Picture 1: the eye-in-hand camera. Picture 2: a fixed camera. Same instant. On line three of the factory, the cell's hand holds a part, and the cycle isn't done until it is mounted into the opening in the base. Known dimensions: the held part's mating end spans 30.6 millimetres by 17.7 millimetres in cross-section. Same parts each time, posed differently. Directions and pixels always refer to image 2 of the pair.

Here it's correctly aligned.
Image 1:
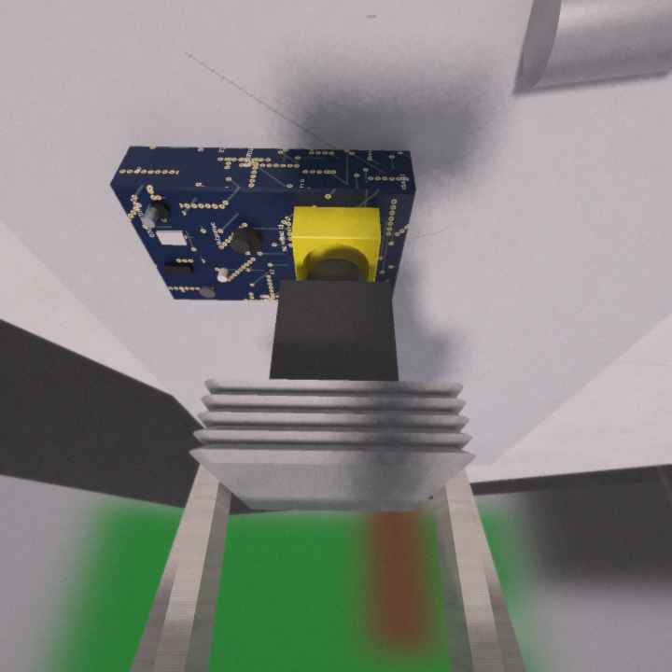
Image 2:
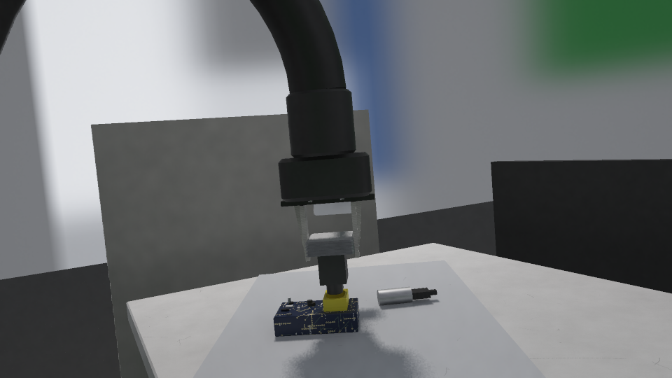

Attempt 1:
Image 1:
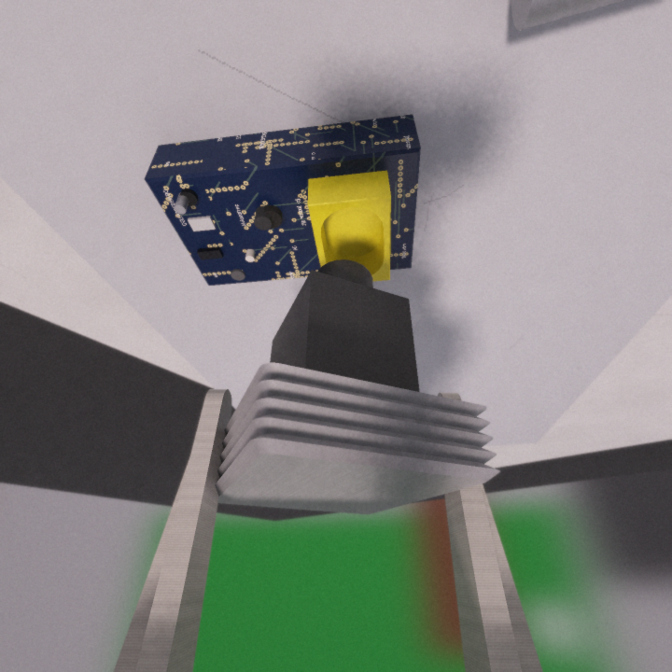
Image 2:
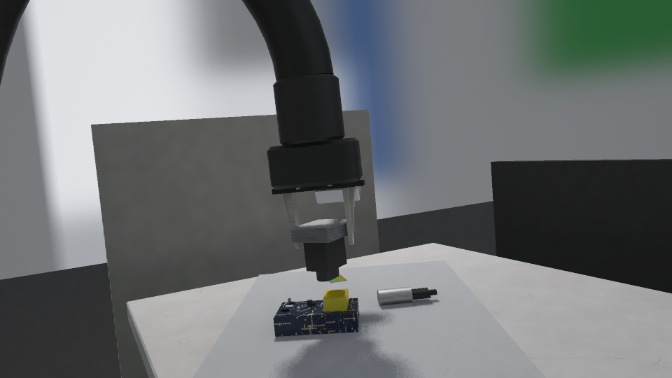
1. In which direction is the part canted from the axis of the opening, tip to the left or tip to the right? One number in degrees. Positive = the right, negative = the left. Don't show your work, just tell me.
2
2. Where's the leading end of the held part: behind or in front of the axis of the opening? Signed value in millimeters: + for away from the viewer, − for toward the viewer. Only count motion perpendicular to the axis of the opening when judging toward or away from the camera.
0.5
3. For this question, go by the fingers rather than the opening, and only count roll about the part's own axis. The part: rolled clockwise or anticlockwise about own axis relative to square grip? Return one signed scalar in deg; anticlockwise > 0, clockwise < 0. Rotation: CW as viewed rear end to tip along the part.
-23
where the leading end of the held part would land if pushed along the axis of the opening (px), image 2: (329, 294)
